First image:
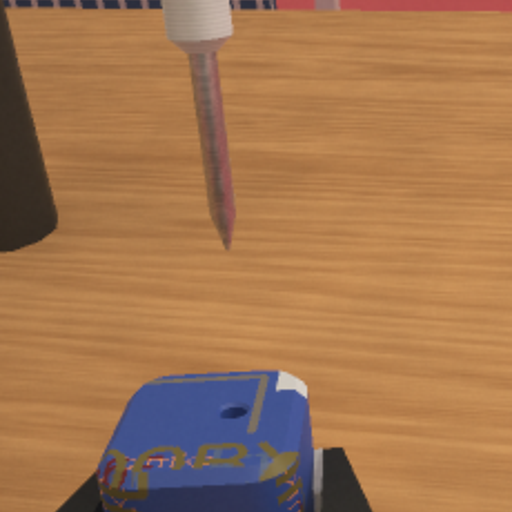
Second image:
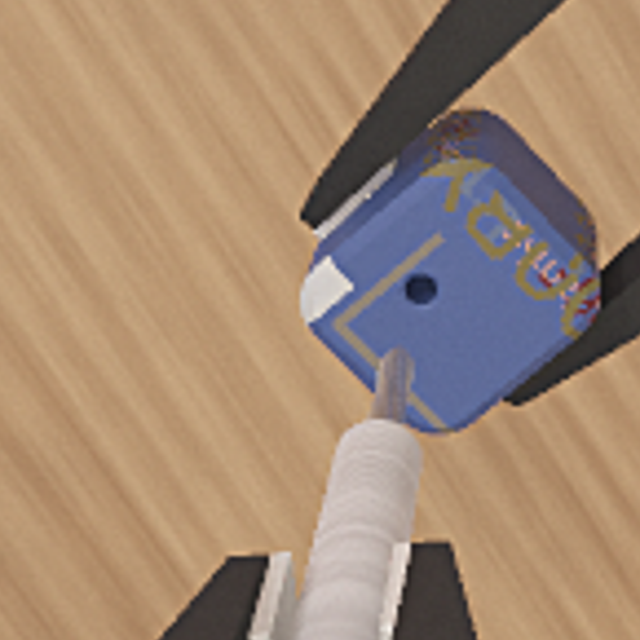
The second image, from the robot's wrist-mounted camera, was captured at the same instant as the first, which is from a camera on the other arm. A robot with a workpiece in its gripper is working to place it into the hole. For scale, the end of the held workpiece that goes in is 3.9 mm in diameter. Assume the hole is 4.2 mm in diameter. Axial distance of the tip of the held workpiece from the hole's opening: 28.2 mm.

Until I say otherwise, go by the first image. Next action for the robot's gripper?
Move the workpiece 2.4 mm to the left and 2.4 mm further from the camera. Then slide it straight in.
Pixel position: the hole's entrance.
(233, 410)
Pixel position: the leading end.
(227, 250)
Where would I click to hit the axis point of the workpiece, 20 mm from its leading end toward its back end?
(210, 116)
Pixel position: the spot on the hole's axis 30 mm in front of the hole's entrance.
(209, 235)
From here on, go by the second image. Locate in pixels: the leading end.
(400, 346)
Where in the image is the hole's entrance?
(420, 291)
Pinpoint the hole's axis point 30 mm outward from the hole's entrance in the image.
(404, 379)
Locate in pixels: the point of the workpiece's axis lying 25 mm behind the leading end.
(383, 434)
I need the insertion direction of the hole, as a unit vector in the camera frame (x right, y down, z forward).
[-0.10, -0.32, 0.94]
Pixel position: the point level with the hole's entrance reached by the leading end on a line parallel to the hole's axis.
(416, 267)
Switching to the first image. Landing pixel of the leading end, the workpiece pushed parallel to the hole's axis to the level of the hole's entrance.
(249, 415)
